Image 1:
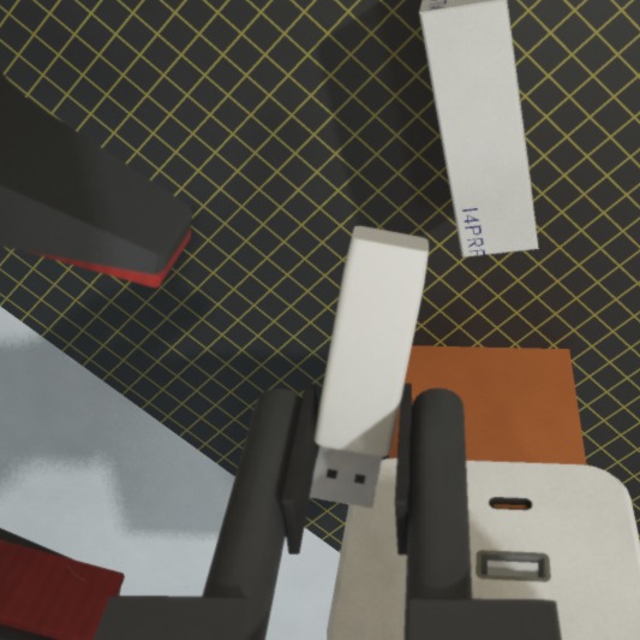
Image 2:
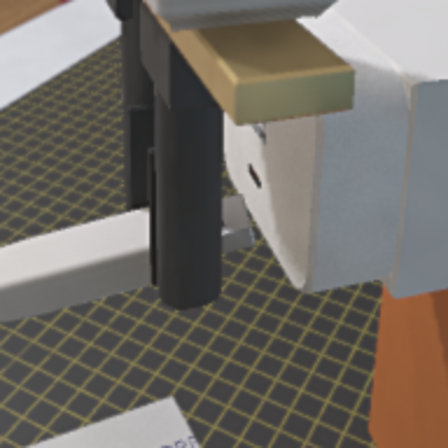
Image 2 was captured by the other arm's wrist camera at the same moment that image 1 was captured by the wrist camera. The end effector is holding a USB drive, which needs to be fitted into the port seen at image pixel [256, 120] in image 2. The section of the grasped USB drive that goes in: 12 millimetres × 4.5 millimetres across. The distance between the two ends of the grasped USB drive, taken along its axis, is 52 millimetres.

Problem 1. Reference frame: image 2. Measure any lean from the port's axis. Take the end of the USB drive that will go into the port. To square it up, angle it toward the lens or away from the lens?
Away from the lens

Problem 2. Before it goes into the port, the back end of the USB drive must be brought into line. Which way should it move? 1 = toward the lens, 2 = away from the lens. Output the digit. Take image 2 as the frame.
1

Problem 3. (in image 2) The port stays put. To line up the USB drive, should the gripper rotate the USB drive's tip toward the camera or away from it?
Rotate the tip 18° away from the camera.

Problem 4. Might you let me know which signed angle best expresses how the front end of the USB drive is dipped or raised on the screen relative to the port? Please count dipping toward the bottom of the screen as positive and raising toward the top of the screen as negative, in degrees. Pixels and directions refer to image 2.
-6°

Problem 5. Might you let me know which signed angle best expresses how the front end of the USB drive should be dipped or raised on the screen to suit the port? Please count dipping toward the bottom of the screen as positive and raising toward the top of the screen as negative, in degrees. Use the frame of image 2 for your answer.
+6°

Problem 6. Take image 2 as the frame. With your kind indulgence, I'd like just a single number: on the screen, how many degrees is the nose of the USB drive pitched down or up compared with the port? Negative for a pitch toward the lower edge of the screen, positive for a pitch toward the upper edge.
+6°

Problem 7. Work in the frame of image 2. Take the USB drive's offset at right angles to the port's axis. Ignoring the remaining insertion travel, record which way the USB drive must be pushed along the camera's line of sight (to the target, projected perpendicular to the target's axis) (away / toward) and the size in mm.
Away, 25 mm

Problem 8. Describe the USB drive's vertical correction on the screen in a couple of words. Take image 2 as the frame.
Move it up

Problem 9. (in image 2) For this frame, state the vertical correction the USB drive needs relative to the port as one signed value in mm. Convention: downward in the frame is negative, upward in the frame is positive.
+20 mm
